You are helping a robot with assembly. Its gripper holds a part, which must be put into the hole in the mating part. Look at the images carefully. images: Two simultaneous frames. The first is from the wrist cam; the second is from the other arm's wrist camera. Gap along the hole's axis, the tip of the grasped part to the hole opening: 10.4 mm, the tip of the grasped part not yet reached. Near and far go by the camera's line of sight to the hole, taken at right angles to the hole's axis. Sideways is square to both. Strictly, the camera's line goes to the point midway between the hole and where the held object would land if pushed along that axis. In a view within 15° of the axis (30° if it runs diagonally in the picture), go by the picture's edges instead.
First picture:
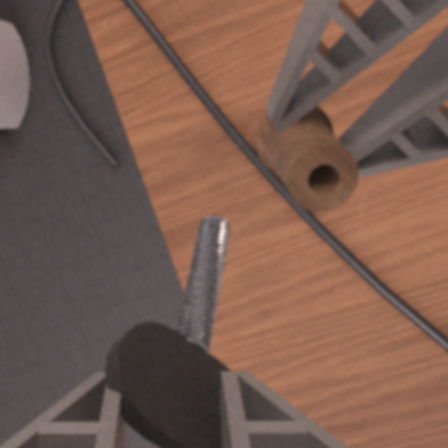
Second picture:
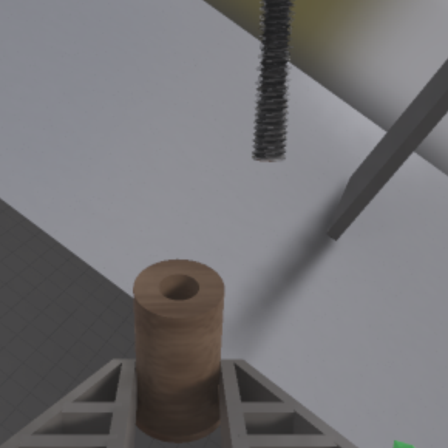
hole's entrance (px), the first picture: (323, 179)
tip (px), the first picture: (214, 226)
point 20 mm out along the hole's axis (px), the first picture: (359, 229)
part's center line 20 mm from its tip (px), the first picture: (197, 318)
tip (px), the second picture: (268, 159)
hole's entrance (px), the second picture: (178, 287)
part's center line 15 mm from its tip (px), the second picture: (275, 49)
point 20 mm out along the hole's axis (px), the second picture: (180, 152)
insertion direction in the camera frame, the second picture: [-0.01, 0.81, 0.59]
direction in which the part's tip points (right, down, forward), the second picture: [-0.02, 0.96, 0.27]
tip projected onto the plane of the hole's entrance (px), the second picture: (262, 220)
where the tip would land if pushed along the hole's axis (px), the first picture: (206, 200)
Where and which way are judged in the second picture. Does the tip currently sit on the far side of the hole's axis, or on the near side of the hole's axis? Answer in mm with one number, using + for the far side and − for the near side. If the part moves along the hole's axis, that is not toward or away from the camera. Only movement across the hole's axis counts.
16.8
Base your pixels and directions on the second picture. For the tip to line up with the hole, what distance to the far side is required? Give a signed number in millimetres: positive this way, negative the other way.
-16.8
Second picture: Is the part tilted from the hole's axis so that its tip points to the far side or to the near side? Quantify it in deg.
21 degrees to the near side
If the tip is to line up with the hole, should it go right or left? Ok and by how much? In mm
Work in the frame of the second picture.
11.2 mm left
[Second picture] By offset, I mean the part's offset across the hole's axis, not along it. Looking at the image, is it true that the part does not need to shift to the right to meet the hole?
Yes
